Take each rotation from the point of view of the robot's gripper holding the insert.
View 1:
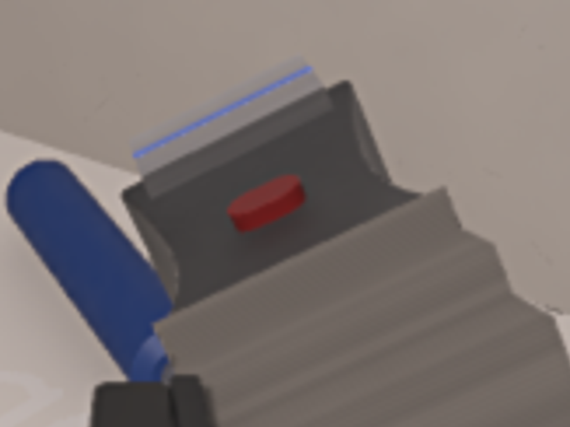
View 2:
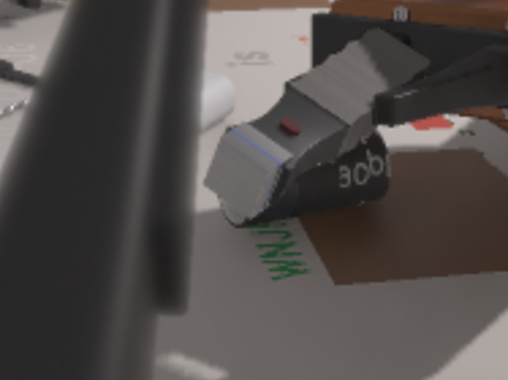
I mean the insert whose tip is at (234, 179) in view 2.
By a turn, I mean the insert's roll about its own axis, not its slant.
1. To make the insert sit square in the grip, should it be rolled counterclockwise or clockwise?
clockwise
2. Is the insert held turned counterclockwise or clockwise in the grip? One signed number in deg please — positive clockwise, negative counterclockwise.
-28
